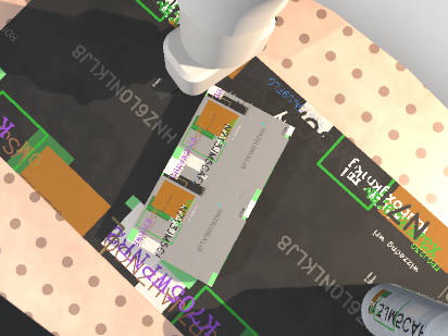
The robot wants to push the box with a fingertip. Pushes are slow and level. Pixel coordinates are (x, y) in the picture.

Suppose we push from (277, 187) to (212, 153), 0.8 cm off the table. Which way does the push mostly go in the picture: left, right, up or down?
left

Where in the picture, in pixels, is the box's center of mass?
(210, 183)

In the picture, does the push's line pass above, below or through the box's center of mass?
Above it

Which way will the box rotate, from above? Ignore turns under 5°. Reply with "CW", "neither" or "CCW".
CCW
